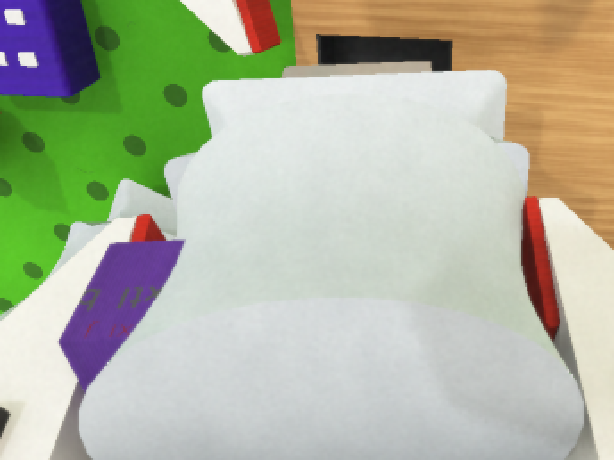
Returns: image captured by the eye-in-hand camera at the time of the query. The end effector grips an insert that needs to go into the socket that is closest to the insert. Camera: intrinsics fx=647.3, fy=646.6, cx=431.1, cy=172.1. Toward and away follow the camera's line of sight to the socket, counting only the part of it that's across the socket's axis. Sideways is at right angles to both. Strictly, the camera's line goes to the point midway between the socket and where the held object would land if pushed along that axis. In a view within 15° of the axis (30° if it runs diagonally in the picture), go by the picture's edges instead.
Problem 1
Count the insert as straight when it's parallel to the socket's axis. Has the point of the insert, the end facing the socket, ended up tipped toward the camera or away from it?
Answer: Toward the camera
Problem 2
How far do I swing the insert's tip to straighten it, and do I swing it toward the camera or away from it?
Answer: 2.3°, away from the camera
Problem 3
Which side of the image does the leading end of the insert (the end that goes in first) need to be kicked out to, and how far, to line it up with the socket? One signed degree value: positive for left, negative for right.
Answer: -11.8°
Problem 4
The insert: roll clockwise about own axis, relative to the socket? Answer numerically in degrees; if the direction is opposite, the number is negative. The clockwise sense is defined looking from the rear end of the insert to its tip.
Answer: -1.5
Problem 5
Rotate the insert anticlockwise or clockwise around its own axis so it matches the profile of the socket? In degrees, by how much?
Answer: clockwise, 1.5 degrees
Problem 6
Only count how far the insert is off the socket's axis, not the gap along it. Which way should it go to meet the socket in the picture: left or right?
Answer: Right
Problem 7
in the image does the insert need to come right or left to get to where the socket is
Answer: right
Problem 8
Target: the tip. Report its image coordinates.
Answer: [362, 106]
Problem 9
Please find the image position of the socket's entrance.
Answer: [384, 84]
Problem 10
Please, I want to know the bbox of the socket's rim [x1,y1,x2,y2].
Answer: [319, 37, 449, 129]
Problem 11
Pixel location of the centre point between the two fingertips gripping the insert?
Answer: [343, 225]
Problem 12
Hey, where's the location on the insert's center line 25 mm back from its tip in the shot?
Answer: [357, 173]
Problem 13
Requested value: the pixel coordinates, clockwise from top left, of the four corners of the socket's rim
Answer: [319, 37], [449, 43], [446, 129], [325, 122]
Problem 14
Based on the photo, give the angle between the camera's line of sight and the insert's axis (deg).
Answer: 29.7 degrees
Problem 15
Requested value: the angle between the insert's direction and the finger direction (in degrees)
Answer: 17.6 degrees
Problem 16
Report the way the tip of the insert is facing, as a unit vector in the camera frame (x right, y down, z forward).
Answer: [-0.05, -0.58, 0.81]
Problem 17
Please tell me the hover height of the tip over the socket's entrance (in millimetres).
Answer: 14.9 mm
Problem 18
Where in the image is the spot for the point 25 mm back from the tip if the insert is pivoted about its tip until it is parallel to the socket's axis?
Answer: [333, 157]
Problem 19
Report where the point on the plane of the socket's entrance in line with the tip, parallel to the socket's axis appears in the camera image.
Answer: [375, 82]
